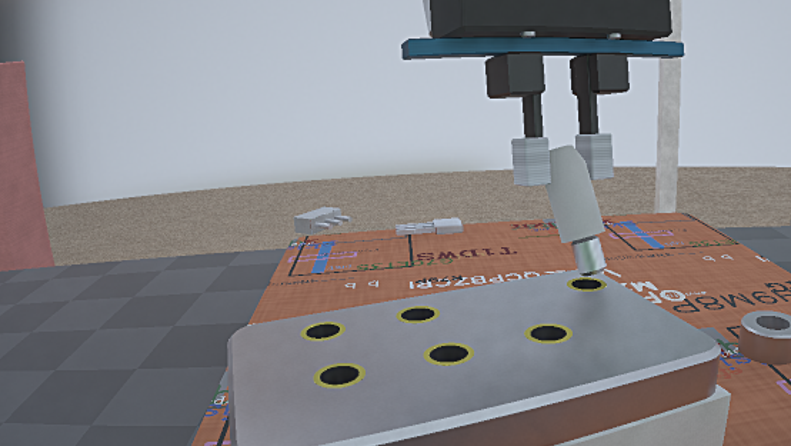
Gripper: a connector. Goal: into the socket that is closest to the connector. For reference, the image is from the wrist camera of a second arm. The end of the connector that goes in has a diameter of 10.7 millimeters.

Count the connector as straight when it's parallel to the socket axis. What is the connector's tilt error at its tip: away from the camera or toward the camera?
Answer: The tip is off by 13° toward the camera.

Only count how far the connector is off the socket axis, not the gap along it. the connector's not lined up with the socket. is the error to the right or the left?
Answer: to the right

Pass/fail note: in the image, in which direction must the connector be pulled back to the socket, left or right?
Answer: Left

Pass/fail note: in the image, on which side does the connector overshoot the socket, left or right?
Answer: Right

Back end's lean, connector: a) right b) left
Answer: b

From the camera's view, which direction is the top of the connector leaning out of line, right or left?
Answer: Left
